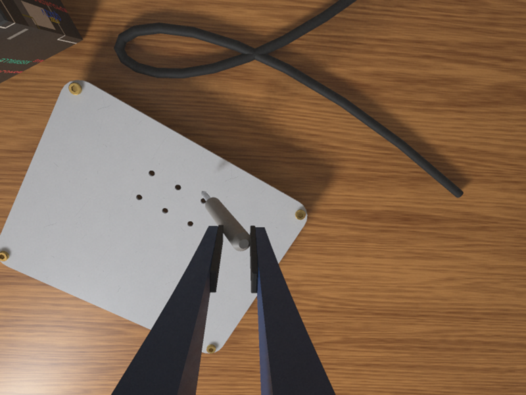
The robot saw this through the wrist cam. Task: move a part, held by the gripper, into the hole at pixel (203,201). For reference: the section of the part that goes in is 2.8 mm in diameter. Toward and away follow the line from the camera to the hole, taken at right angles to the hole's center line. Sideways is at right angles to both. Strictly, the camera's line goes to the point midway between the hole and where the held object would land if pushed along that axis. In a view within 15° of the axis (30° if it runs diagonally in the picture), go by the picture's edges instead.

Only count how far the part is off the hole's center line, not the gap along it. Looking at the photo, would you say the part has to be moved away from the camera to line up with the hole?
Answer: Yes
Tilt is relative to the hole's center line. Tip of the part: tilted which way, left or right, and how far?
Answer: 18° to the left
